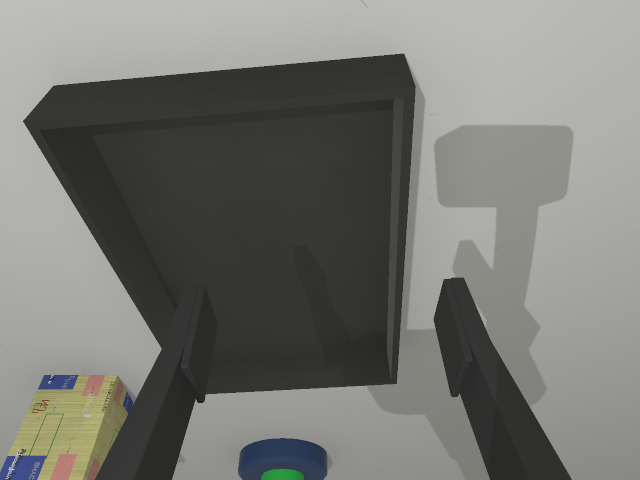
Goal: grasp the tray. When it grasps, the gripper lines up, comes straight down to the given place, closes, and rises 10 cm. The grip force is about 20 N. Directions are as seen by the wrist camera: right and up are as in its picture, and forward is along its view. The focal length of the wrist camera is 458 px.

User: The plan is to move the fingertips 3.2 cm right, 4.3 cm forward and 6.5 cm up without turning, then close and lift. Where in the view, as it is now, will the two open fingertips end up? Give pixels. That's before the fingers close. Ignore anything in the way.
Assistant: [313, 131] and [488, 127]

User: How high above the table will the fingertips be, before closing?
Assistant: 1.3 cm

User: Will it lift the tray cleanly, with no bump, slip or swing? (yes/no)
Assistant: yes
